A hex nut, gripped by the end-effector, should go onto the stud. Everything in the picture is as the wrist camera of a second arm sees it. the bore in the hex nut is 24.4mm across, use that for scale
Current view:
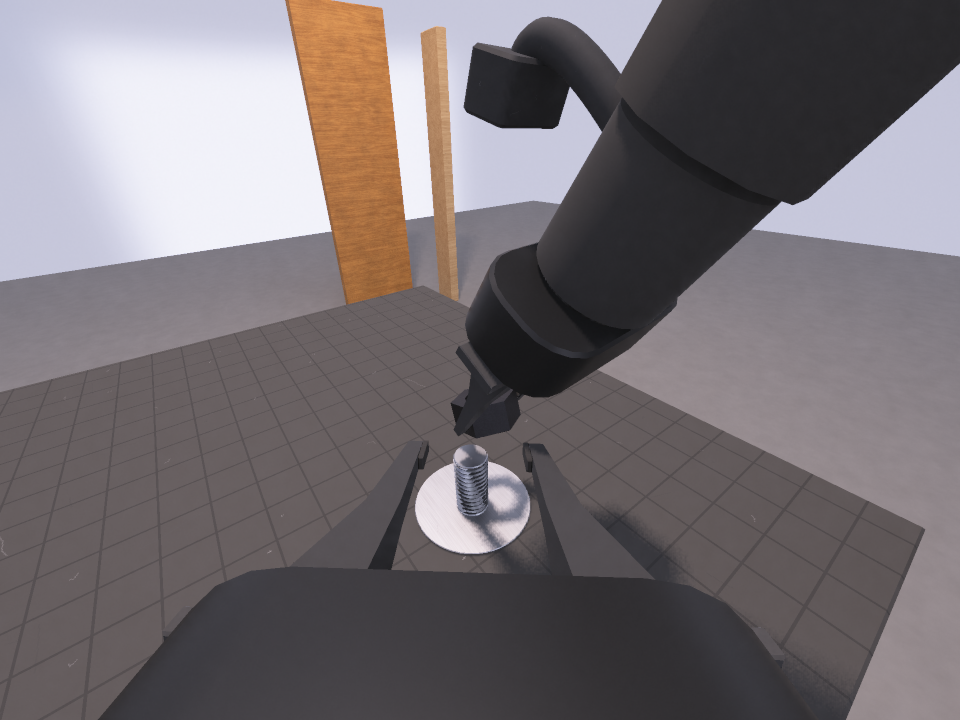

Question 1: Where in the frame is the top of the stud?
(470,455)
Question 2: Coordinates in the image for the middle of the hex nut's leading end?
(489,422)
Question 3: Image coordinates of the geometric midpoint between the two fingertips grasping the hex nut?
(486,415)
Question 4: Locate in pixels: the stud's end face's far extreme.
(470,444)
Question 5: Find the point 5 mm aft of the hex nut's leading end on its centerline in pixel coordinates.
(487,416)
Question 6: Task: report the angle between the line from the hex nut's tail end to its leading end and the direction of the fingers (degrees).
50°
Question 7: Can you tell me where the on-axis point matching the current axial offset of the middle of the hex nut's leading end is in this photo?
(469,435)
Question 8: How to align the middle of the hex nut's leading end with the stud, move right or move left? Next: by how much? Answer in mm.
left, 13.2 mm
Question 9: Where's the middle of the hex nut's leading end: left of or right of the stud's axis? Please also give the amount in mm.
right, 13.2 mm
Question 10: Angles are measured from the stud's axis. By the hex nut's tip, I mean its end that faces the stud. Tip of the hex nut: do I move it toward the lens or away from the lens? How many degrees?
Away from the lens, 14°
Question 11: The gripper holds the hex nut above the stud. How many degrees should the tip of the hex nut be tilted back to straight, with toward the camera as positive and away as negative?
-14°
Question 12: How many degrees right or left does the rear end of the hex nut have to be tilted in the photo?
11° right.
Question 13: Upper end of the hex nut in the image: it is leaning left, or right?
left
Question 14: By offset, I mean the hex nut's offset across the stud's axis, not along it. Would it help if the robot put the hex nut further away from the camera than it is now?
No
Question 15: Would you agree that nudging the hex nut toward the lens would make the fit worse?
No
